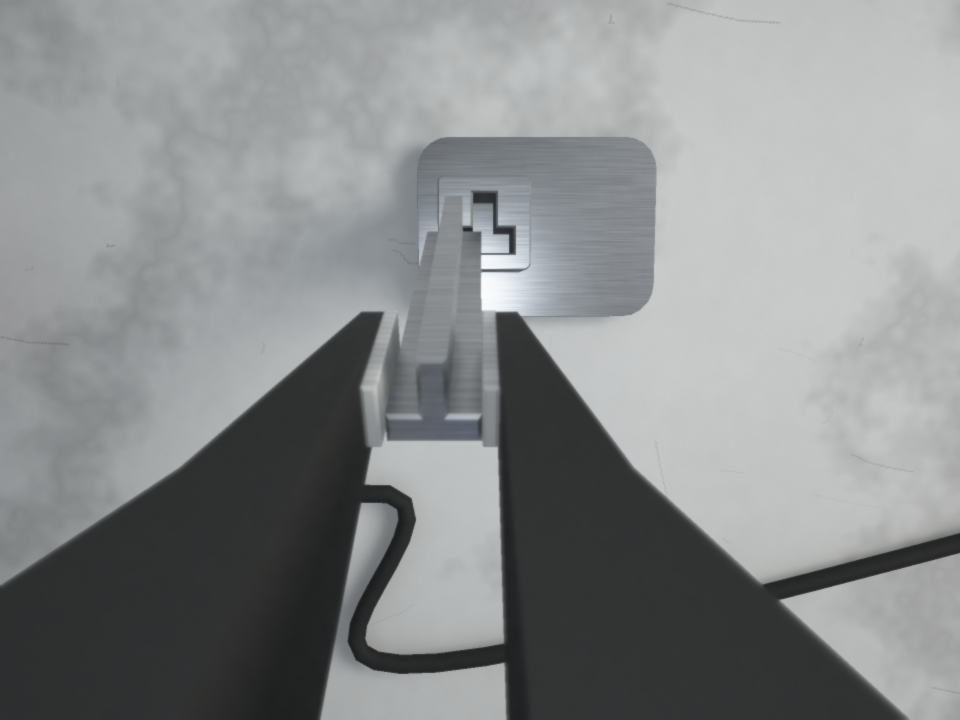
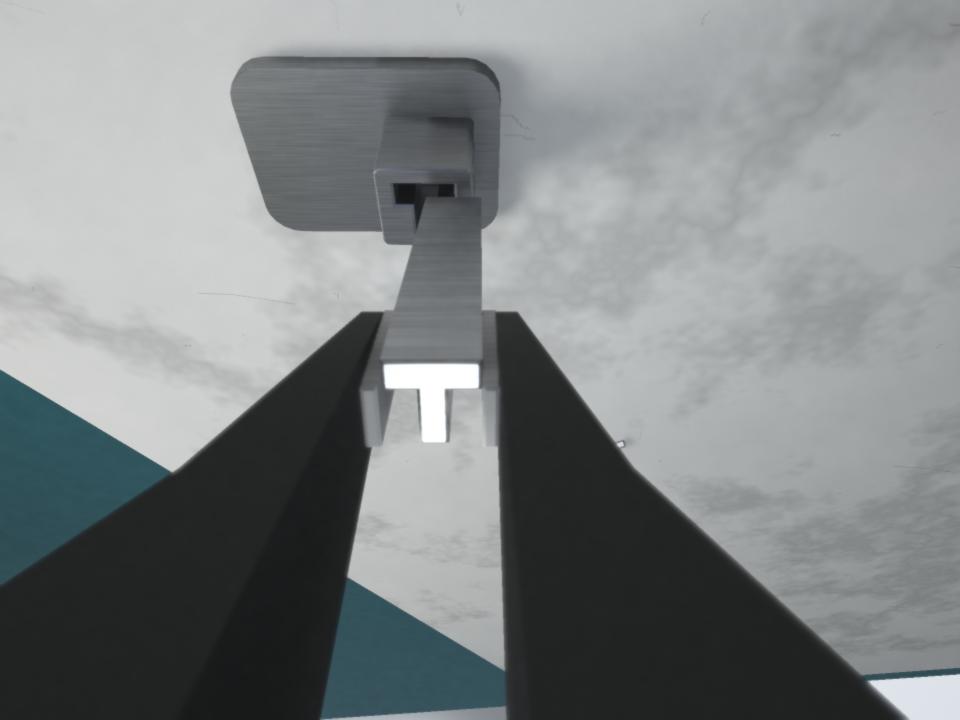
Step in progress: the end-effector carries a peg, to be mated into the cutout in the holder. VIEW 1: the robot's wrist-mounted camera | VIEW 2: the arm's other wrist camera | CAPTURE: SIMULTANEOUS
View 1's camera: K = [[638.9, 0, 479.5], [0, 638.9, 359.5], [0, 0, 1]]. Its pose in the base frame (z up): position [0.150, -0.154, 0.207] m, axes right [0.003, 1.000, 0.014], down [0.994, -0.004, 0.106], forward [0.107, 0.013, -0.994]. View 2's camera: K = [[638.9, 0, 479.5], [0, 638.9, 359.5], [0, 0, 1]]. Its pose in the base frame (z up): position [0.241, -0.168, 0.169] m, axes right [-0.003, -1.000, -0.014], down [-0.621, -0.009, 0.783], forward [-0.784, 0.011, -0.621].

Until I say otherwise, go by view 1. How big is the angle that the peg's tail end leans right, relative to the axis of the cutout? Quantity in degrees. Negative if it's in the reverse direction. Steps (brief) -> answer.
Tip at (454, 222)
50 mm back along its center line: (445, 298)
If it were straight, that would be at (447, 193)
The difference has a component of 3.4 px left
At about 5.3 px/mm, that's 3.4 / 5.3 = 0.6 mm
Its tail end leans asin(0.6 / 50) = 1° that way, so its tip points right
=> -1
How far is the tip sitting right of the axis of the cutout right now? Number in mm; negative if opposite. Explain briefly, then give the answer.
Tip at (454, 222), cutout at (484, 222)
Gap along the axis ≈ 6.1 mm
Pushed straight in, it lands at (454, 225)
Its miss has a component of 29.5 px left
Scale that way ≈ 3.68 px/mm
Offset = 29.5 / 3.68 = 8.0 mm
=> -8.0
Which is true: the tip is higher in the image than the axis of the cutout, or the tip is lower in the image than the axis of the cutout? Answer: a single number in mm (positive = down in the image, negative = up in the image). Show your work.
Tip at (454, 222), cutout at (484, 222)
Gap along the axis ≈ 6.1 mm
Pushed straight in, it lands at (454, 225)
Its miss has a component of 2.2 px down in the image
Scale that way ≈ 3.74 px/mm
Offset = 2.2 / 3.74 = 0.6 mm
=> +0.6
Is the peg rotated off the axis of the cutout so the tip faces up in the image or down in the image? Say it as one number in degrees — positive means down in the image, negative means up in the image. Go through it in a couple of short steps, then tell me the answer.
Tip at (454, 222)
50 mm back along its center line: (445, 298)
If it were straight, that would be at (447, 193)
The difference has a component of 103.6 px down in the image
At about 5.36 px/mm, that's 103.6 / 5.36 = 19.3 mm
Its tail end leans asin(19.3 / 50) = 23° that way, so its tip points up in the image
=> -23
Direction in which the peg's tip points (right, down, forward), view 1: [0.00, -0.48, 0.88]
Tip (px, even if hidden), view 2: (454, 223)
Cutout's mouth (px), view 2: (425, 210)
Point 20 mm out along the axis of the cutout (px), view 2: (420, 261)
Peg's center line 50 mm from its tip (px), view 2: (445, 299)
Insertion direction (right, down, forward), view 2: [0.01, -0.78, 0.62]
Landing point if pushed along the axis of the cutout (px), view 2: (455, 208)
